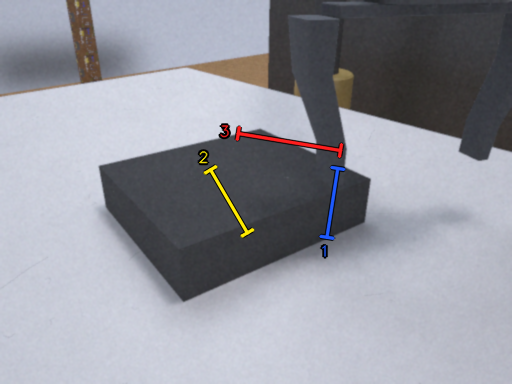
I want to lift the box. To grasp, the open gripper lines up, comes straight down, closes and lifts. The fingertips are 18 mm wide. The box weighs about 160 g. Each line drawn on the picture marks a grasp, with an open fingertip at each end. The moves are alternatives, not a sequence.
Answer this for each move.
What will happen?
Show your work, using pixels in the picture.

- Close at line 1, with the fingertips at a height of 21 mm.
Open fingertips: [326, 237] and [337, 168]
Way in: clear.
The fingers overlap it by 13 mm from their tips.
They meet a corner or a slope.
That's too steep for friction to hold.
Answer: It slips out as the fingers close.

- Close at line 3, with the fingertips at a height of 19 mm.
Open fingertips: [238, 133] and [340, 150]
Way in: clear.
Between the pads: nothing. They close 8 mm to the side of it.
Answer: The fingers miss it, and close on air.
